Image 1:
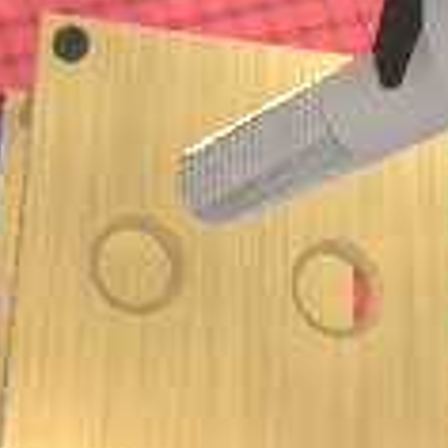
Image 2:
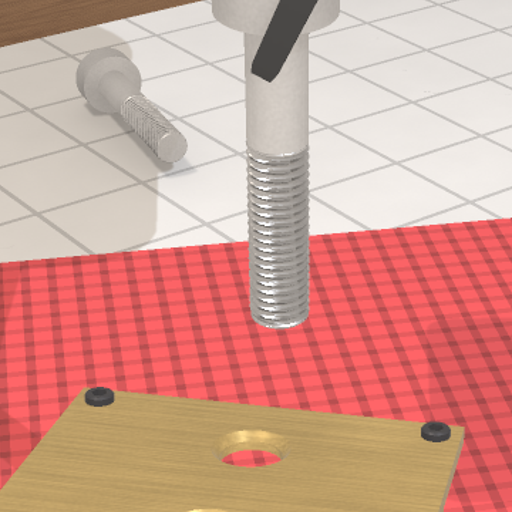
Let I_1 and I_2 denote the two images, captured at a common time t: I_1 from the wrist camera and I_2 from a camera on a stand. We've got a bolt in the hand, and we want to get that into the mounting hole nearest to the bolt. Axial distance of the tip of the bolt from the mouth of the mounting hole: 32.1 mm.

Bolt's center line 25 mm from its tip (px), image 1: (303, 140)

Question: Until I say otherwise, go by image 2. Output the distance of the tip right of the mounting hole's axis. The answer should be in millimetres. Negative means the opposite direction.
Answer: 6

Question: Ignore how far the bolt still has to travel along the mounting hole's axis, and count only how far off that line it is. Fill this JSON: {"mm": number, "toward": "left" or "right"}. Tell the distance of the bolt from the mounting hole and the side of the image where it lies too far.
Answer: {"mm": 6, "toward": "right"}
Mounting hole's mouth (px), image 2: (251, 448)
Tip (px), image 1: (211, 184)
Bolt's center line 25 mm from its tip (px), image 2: (278, 205)
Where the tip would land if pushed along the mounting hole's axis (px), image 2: (278, 456)
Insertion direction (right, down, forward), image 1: [-0.15, 0.32, 0.94]
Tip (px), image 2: (279, 313)
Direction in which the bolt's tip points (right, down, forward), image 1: [-0.32, 0.32, 0.89]
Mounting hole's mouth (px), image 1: (138, 263)

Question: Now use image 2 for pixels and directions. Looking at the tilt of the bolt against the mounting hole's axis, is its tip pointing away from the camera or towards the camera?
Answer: Away

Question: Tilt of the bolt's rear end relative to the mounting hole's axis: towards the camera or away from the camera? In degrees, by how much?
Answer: 10° towards
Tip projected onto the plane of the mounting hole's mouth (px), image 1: (155, 227)
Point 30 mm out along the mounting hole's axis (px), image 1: (188, 229)
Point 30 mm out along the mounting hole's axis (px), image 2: (251, 315)

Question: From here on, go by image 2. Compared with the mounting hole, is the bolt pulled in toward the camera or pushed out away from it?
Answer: Pulled in

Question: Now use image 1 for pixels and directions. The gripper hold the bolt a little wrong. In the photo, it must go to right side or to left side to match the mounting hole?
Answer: Left side

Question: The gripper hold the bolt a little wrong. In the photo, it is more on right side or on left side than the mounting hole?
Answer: Right side

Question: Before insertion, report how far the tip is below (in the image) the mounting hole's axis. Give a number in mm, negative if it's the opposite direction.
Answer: -6

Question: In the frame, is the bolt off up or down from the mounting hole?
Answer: up
